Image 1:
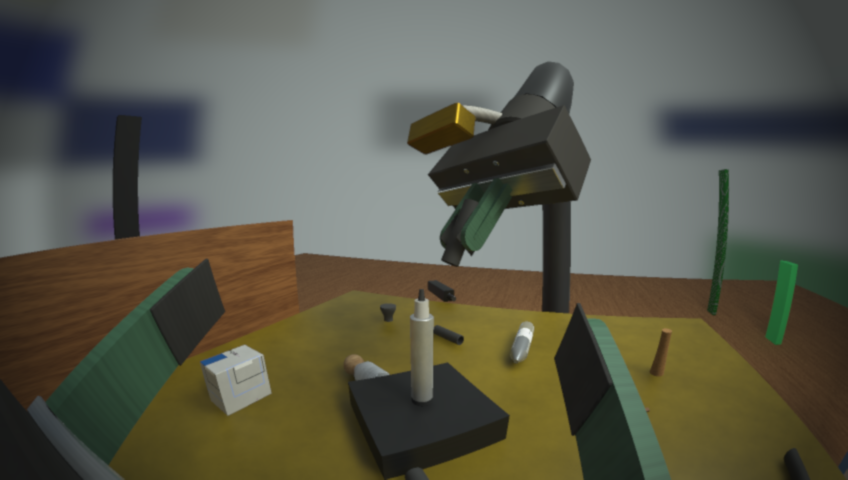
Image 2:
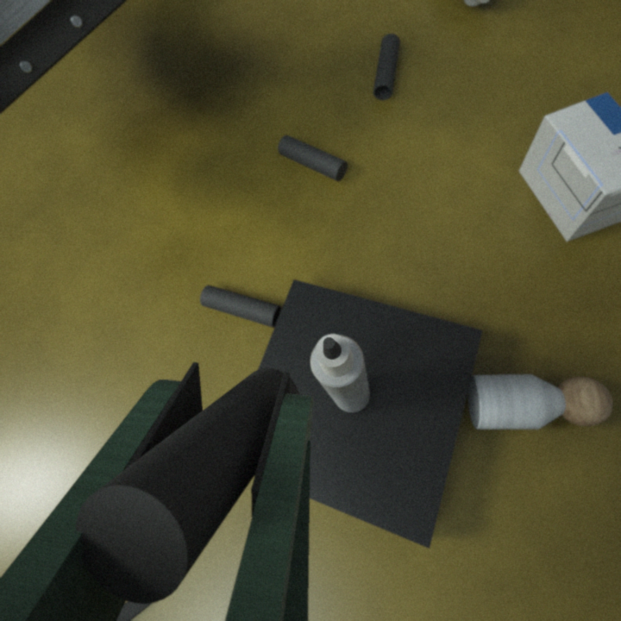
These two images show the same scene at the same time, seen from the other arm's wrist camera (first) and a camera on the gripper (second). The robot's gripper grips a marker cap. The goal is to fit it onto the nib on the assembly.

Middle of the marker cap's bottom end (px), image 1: (449, 263)
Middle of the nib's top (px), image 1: (421, 289)
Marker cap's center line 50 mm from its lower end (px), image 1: (472, 205)
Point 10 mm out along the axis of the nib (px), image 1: (421, 276)
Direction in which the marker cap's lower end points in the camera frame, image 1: [-0.37, 0.92, -0.15]
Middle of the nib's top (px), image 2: (328, 342)
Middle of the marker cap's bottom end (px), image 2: (270, 397)
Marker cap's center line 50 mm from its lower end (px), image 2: (139, 535)
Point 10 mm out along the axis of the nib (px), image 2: (324, 332)
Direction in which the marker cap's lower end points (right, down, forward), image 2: [0.22, -0.12, 0.97]
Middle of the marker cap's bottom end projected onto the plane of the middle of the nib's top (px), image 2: (287, 407)
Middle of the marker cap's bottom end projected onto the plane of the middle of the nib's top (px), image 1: (449, 287)

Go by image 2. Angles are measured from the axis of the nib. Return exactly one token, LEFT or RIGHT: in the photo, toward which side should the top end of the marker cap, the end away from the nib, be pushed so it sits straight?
RIGHT

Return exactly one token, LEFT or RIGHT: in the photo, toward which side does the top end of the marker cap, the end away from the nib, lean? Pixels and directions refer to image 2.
LEFT

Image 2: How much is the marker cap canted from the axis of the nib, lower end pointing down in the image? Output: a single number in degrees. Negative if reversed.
-27

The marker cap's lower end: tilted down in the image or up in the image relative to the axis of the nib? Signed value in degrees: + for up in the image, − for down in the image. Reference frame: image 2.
+27

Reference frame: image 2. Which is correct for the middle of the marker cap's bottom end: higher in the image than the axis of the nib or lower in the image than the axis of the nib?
Lower
